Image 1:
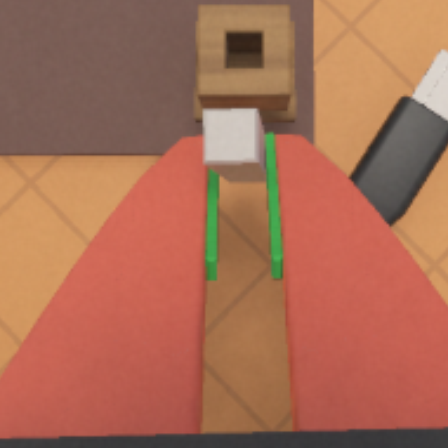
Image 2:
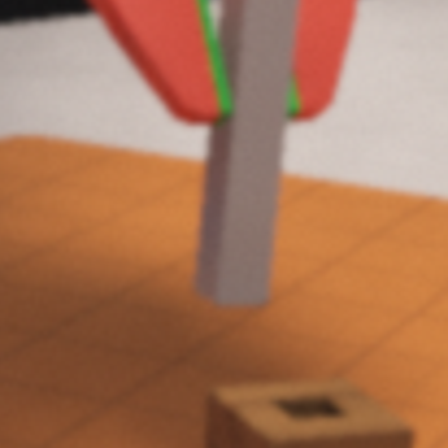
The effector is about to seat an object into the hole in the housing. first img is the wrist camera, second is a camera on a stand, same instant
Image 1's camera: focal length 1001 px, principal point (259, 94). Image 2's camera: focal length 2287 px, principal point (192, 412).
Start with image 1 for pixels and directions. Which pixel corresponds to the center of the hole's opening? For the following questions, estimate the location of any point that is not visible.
(244, 49)
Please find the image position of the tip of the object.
(249, 163)
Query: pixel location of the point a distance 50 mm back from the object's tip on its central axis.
(235, 143)
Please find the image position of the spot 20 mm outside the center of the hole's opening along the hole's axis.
(243, 30)
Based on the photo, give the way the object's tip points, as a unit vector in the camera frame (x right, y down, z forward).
[0.03, 0.13, 0.99]
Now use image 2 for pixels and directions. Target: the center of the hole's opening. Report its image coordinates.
(310, 406)
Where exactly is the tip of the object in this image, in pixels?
(230, 299)
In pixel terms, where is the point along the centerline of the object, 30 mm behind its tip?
(251, 82)
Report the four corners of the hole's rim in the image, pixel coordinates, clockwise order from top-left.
(269, 398), (325, 394), (352, 414), (294, 419)
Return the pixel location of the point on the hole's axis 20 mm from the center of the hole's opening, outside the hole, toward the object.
(322, 257)
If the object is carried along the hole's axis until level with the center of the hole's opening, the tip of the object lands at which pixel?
(226, 348)
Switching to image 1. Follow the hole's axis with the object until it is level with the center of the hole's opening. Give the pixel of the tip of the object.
(249, 166)
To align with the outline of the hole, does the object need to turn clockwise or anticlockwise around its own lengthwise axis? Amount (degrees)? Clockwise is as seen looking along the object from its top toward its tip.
clockwise, 1.0°
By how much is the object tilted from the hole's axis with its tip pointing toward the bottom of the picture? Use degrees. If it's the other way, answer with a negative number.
-0.9
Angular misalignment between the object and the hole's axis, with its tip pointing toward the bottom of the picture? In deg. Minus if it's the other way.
-0.9
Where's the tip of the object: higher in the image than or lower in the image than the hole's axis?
lower
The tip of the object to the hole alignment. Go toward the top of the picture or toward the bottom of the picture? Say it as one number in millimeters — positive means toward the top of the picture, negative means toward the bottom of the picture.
25.4
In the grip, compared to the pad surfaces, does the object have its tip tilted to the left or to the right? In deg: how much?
right, 2.7°
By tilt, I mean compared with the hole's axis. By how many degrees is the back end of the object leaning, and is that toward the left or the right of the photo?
2.1°, toward the left.
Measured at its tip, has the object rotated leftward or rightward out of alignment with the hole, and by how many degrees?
Rightward, 2.1°
